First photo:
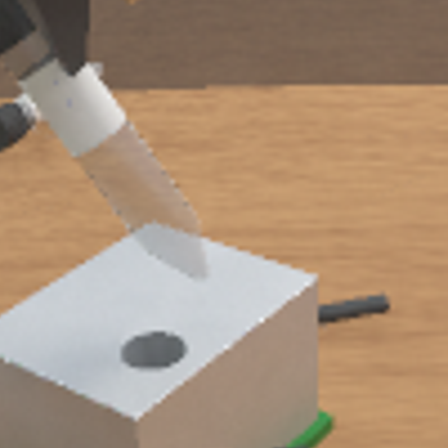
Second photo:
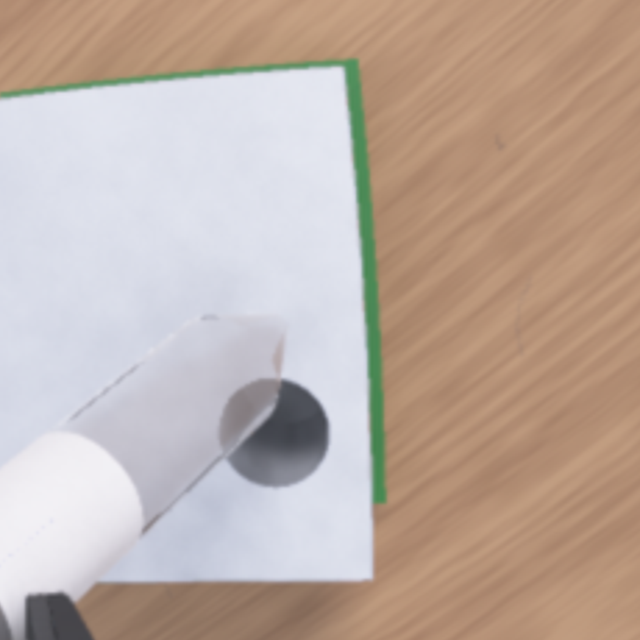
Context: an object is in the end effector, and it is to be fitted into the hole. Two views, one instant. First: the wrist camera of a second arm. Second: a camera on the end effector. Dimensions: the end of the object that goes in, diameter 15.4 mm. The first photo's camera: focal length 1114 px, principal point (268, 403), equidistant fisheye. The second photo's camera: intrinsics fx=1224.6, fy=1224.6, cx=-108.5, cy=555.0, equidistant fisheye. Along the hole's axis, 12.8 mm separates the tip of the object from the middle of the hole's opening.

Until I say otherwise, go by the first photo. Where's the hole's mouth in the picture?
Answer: (153, 350)
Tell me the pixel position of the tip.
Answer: (202, 276)
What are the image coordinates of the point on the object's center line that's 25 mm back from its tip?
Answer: (144, 197)
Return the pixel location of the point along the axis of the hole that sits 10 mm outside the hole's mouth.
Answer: (150, 315)
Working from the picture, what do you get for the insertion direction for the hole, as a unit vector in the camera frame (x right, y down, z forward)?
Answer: [0.02, 0.80, 0.60]
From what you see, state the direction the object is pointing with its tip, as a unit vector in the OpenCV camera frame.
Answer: [0.53, 0.71, 0.47]
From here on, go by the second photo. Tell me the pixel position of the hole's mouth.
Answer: (274, 433)
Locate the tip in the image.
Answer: (275, 326)
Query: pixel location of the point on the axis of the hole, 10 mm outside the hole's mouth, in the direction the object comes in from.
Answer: (270, 451)
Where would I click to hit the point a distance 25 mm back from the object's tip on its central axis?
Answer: (175, 414)
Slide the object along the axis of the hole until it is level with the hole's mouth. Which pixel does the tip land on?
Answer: (280, 311)
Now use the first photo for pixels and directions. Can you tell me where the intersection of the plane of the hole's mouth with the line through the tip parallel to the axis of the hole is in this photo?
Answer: (205, 319)
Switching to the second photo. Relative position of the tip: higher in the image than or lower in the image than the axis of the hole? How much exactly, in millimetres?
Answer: 17.8 mm higher
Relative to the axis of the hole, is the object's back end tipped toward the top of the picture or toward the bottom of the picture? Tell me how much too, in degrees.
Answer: 18° down
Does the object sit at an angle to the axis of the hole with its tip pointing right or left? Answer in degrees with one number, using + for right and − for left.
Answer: +24
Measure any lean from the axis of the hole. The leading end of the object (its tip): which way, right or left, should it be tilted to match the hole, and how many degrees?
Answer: Left, 24°
